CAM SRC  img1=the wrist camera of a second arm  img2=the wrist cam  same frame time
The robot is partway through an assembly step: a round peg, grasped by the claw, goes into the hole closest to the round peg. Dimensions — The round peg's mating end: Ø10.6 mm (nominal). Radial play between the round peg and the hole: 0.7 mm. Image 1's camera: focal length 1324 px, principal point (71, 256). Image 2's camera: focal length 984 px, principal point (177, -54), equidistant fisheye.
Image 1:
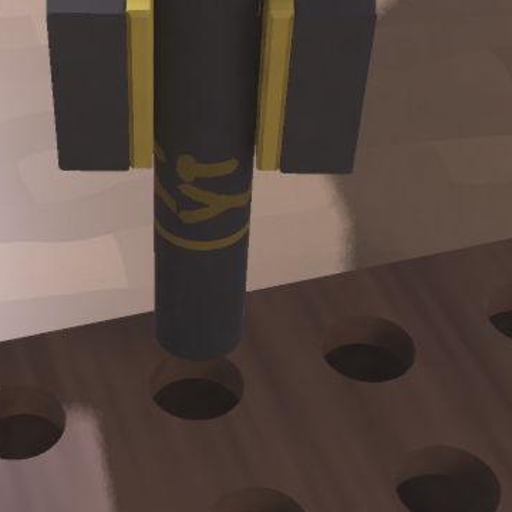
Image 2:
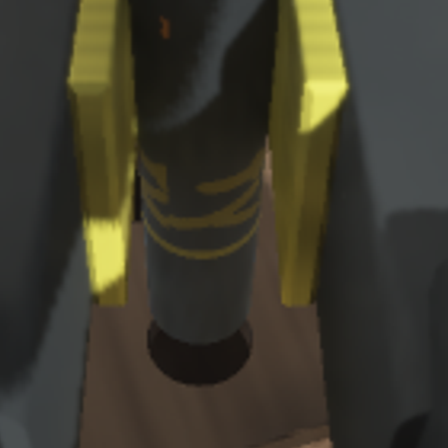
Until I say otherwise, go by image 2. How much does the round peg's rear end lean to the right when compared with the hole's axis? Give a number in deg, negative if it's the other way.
0
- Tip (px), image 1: (198, 329)
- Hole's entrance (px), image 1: (196, 384)
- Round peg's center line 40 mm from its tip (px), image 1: (207, 44)
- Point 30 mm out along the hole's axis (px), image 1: (201, 197)
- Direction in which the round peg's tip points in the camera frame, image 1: [0.04, 0.74, 0.67]
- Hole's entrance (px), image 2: (199, 338)
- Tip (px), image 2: (200, 298)
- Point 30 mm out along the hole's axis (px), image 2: (202, 190)
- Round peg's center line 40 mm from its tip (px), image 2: (204, 35)
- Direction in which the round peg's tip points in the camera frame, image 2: [0.01, 0.75, 0.66]
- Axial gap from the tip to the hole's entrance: 0.0097 m
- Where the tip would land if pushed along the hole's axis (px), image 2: (199, 338)
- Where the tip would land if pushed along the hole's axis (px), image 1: (196, 384)
